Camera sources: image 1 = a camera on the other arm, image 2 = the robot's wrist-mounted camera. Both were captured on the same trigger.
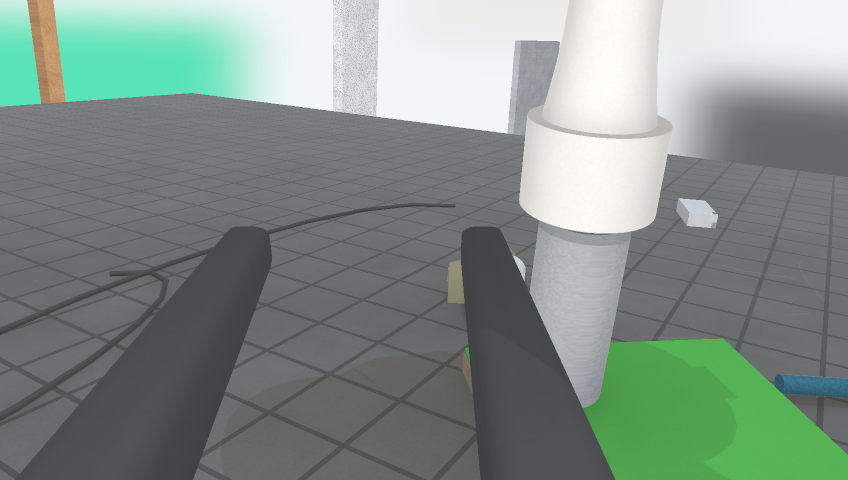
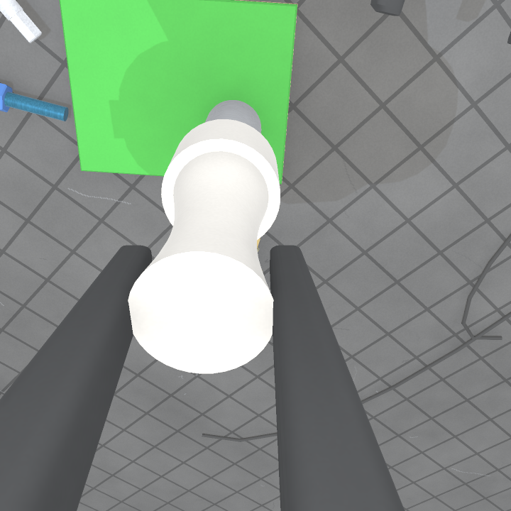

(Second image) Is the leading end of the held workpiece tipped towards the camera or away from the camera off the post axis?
Away
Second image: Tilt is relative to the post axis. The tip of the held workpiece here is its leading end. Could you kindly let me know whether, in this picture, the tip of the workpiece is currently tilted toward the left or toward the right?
The tip is tilted toward the left.
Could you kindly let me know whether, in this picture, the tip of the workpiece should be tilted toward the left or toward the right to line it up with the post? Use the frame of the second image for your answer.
The tip should be tilted toward the right.
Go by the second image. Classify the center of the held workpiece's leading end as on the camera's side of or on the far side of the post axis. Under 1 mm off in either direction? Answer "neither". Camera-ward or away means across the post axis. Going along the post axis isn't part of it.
Camera's side
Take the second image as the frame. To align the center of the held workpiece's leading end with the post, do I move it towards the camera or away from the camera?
Away
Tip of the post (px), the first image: (585, 220)
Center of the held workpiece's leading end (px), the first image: (585, 206)
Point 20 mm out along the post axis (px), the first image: (597, 146)
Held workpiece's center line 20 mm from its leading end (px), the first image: (596, 130)
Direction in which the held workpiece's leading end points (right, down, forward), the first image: [-0.03, 0.91, 0.42]
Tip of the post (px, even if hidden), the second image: (222, 171)
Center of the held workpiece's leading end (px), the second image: (225, 171)
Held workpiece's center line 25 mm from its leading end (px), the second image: (220, 200)
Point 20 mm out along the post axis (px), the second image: (216, 195)
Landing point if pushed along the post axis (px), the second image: (226, 166)
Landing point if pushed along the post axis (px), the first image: (583, 223)
